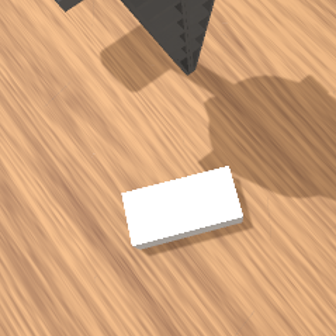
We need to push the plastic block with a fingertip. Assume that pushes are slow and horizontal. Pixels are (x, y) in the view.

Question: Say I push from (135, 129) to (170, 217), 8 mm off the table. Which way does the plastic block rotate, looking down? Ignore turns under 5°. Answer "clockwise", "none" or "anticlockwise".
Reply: anticlockwise
